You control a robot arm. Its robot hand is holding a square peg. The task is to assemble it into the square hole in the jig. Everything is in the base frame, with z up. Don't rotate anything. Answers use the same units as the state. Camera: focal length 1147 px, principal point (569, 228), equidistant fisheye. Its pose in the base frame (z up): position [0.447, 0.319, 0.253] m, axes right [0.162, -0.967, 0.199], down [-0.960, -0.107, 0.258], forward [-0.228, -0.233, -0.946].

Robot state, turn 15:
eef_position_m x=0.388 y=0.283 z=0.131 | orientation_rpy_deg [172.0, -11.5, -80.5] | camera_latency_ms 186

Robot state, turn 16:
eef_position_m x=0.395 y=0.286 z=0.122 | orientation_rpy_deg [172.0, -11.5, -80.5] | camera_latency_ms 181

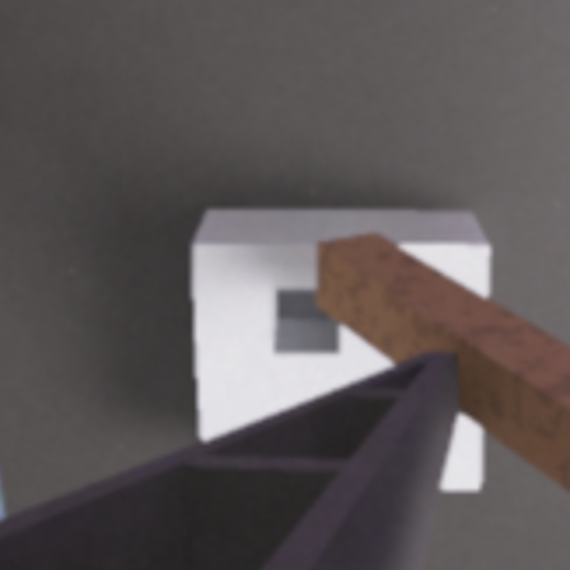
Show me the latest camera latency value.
181 ms
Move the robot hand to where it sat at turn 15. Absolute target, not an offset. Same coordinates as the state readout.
x=0.388 y=0.283 z=0.131
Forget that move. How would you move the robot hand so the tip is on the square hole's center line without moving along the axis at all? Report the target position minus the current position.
x=-0.011 y=0.005 z=0.000
